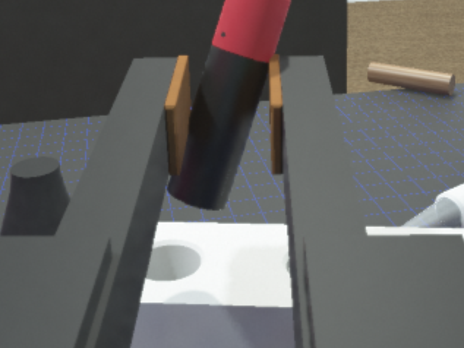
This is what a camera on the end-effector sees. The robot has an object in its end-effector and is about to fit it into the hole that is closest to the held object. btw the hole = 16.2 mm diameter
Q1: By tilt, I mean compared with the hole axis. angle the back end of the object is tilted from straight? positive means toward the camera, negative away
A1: -9°

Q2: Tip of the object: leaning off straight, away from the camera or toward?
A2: Toward

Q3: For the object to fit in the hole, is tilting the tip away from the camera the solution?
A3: Yes

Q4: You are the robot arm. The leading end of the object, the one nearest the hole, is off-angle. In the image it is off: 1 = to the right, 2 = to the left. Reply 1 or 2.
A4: 2

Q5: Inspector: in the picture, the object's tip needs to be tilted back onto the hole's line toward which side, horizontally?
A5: Right

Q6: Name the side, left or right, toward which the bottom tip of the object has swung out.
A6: left

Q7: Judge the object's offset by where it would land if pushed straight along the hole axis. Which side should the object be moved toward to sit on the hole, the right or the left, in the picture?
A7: left

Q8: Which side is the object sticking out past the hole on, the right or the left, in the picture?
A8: right

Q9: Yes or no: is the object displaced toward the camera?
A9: Yes
